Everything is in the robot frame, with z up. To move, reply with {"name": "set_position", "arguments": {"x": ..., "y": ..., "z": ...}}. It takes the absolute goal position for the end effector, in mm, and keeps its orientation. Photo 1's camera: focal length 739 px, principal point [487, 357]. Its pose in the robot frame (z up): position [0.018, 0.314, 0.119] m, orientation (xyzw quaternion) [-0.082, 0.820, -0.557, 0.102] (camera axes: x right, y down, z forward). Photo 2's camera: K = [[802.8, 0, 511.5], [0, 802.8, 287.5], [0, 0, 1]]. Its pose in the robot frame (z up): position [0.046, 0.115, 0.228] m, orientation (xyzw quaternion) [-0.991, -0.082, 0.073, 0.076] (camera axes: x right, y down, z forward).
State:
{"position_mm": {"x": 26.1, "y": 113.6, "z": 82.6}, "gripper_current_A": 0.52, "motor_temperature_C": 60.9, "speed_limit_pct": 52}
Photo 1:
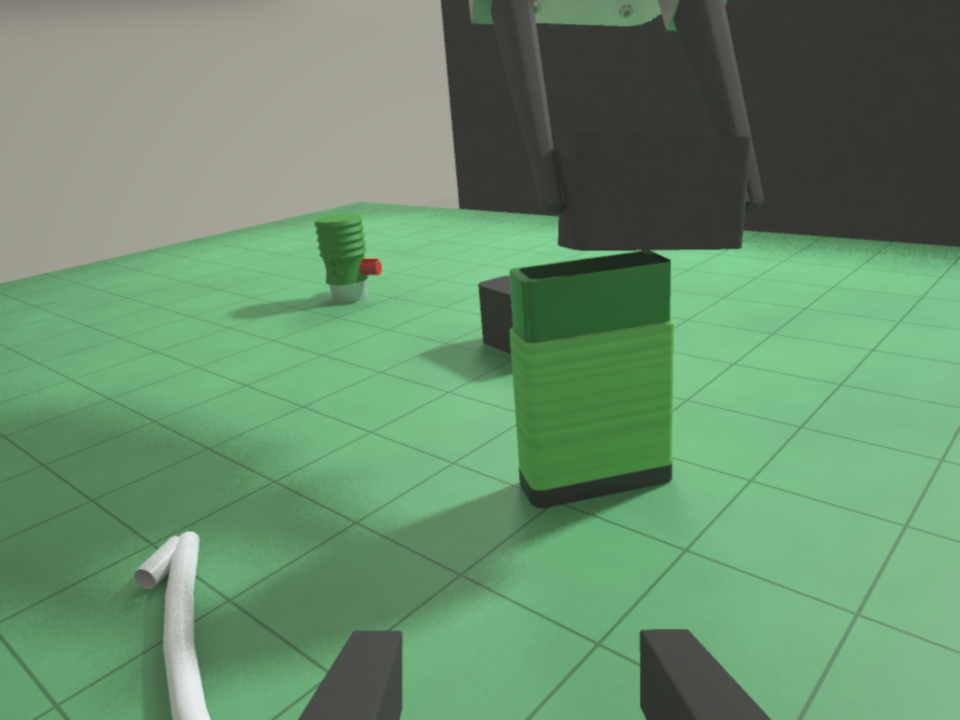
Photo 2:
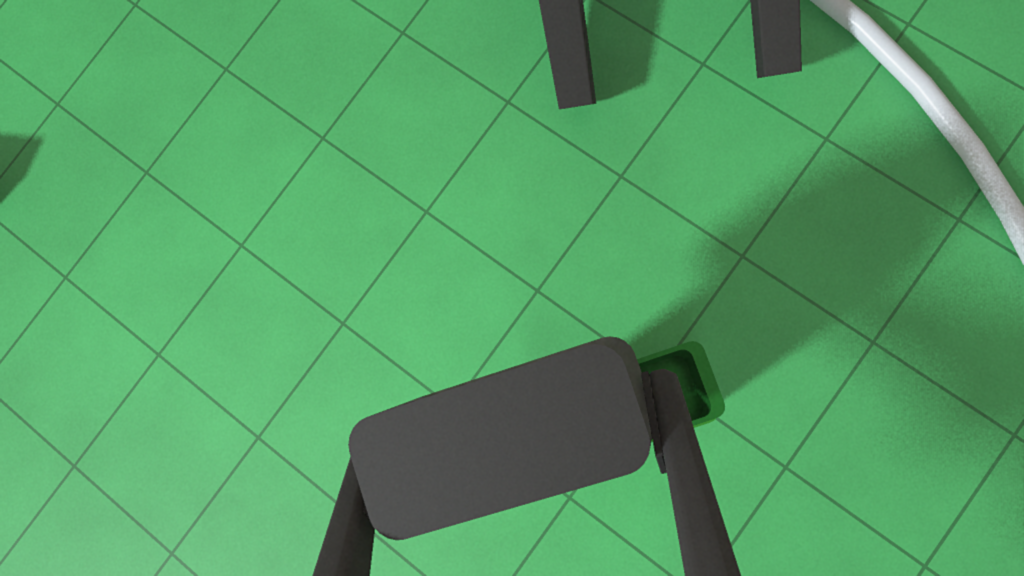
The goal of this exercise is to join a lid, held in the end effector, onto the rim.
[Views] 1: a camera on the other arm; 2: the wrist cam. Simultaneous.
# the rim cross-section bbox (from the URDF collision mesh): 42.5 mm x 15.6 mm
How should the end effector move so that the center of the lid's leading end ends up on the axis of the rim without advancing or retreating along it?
{"name": "set_position", "arguments": {"x": 41.6, "y": 118.0, "z": 82.6}}
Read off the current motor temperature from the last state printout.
60.9 C
